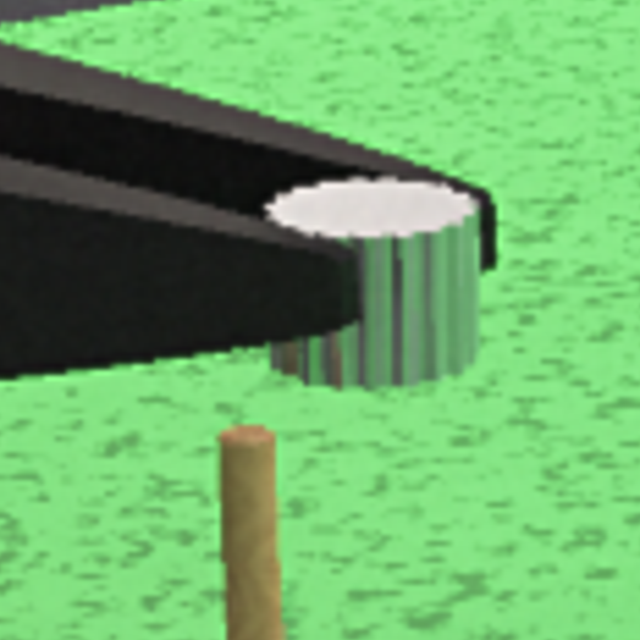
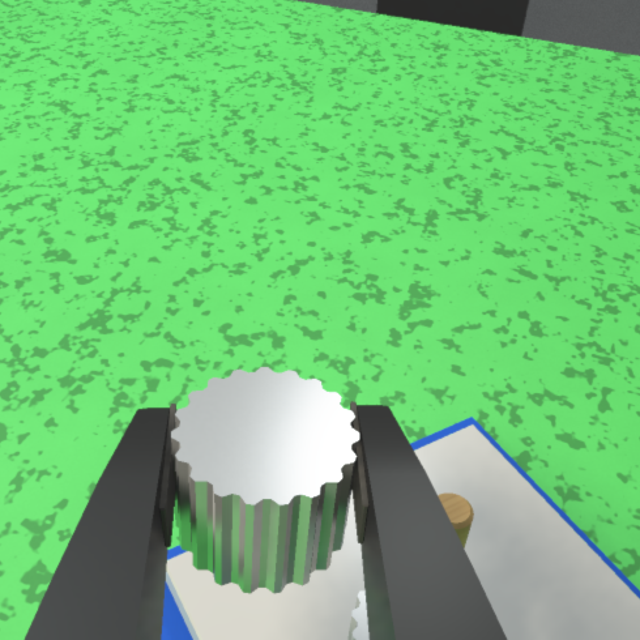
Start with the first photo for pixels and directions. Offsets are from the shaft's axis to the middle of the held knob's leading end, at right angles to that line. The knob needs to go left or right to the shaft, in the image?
Left
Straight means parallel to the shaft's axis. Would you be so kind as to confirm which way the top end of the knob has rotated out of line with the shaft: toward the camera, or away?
Toward
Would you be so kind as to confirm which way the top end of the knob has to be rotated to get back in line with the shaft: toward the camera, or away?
Away
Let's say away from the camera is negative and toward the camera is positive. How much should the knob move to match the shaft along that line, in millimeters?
+27 mm
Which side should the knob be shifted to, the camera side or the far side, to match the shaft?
The camera side, 27 mm.
